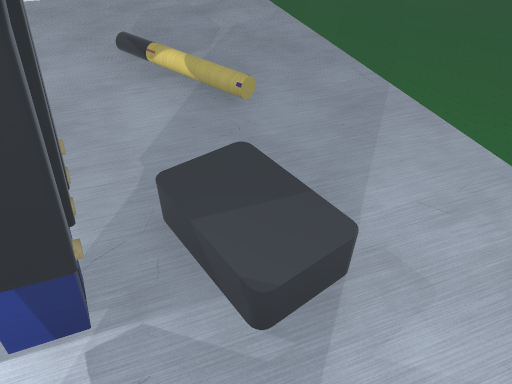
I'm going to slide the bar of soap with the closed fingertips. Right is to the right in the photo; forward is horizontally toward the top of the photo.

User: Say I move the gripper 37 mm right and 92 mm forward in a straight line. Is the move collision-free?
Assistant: No.
